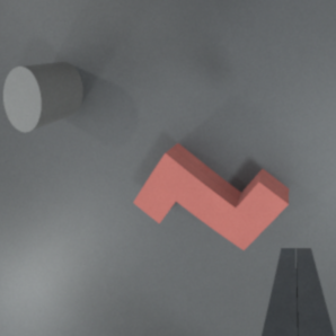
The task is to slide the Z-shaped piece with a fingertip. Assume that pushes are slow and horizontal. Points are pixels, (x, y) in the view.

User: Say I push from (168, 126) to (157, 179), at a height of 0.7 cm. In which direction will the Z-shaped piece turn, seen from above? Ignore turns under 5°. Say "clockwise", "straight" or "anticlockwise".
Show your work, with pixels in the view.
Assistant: In the view, it goes mostly down.
The center of mass is at (209, 196).
The push's line passes left of the center of mass.
Pushing down, left of the center of mass, turns it counterclockwise.
Answer: anticlockwise
